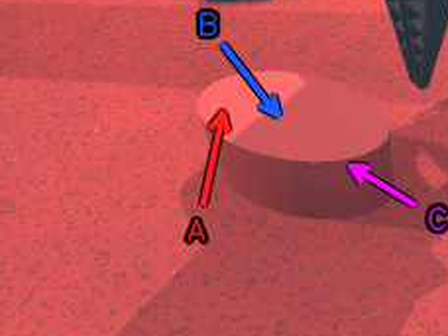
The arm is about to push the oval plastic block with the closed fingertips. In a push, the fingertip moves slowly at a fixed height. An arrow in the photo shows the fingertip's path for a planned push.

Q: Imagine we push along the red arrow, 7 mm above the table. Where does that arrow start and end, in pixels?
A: From (203, 204) to (222, 113)

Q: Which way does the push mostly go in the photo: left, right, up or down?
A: up

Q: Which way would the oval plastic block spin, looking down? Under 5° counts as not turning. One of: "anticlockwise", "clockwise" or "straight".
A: clockwise
